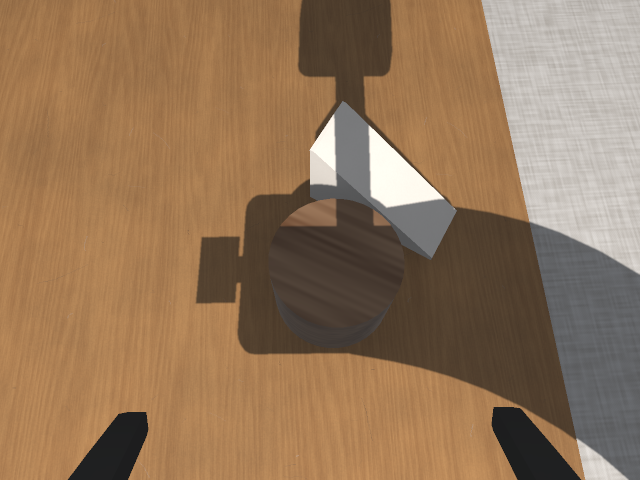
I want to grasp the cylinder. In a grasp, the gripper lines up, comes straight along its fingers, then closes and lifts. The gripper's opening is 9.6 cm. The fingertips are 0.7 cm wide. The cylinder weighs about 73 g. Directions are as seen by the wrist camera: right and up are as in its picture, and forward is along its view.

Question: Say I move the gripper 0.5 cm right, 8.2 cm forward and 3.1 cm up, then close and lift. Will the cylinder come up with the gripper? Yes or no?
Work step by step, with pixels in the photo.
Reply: Open fingertips: [220, 283] and [441, 281]
Their height above the table: 3.7 cm
Way in: clear.
The fingers overlap it by 1.6 cm from their tips.
Width at the pads: 5.6 cm
Once gripped, the pads press on it about 10° from head-on.
Weight: about 73 g
Center of mass: [334, 276]
The pads can hold that.
Answer: Yes

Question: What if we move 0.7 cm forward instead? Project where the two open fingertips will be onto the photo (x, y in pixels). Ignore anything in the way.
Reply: [155, 412] and [484, 408]

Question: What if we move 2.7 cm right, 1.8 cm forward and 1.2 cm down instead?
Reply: [252, 438] and [559, 434]

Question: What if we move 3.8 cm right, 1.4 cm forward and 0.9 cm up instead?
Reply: [289, 373] and [603, 369]

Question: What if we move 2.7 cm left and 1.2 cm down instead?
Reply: [50, 464] and [396, 459]

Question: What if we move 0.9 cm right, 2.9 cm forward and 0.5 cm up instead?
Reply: [202, 375] and [489, 372]

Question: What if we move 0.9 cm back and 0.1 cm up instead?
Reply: [136, 426] and [503, 421]
